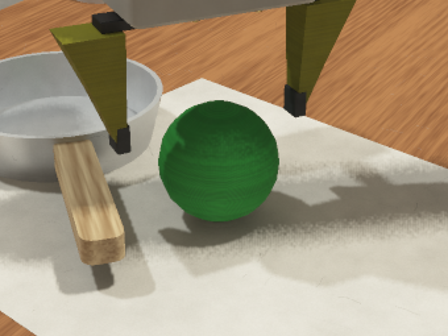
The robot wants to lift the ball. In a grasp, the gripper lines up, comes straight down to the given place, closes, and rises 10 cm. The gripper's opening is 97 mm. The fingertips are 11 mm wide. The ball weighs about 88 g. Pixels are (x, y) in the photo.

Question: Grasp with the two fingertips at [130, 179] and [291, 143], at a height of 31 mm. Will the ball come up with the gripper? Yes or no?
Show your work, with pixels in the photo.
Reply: Way in: clear.
The fingers overlap it by 35 mm from their tips.
Width at the pads: 65 mm
Once gripped, the pads press on it head-on.
Weight: about 88 g
Center of mass: [218, 161], 5 mm horizontally from the middle of where it's gripped
The pads can hold that.
Answer: Yes
